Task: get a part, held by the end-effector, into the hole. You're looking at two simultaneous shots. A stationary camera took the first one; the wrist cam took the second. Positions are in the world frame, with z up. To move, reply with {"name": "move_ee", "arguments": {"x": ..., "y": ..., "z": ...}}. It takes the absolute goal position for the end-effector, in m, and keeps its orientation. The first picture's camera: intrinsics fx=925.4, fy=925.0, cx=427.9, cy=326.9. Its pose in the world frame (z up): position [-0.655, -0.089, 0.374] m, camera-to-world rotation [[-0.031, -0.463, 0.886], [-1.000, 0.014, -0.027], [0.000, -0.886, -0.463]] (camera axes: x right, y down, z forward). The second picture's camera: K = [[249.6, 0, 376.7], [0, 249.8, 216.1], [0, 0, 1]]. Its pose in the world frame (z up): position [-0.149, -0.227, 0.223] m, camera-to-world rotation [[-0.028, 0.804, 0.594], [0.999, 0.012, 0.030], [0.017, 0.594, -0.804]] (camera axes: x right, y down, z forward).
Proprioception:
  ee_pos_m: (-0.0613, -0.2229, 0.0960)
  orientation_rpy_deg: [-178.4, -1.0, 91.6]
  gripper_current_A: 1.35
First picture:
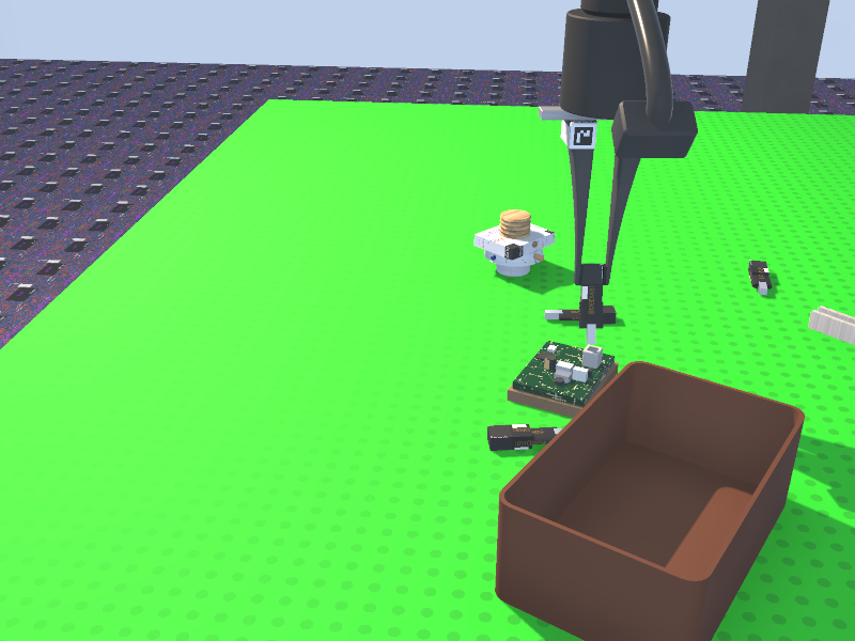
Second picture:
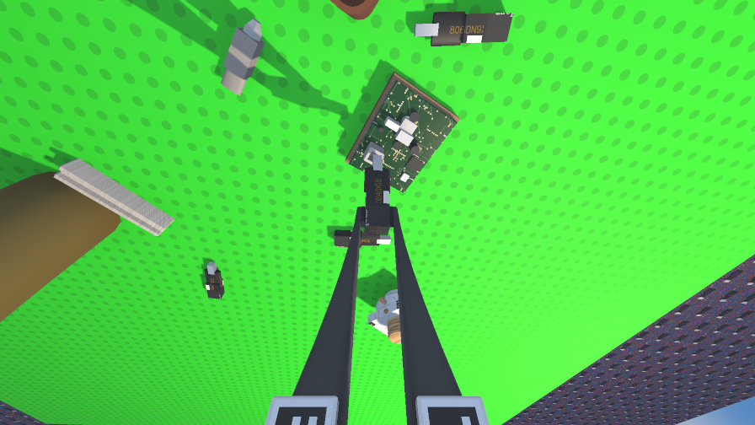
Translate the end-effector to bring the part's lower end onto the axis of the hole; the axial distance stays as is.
{"name": "move_ee", "arguments": {"x": -0.0588, "y": -0.2254, "z": 0.0960}}

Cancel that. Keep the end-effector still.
{"name": "move_ee", "arguments": {"x": -0.0613, "y": -0.2229, "z": 0.0960}}

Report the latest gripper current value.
1.35 A
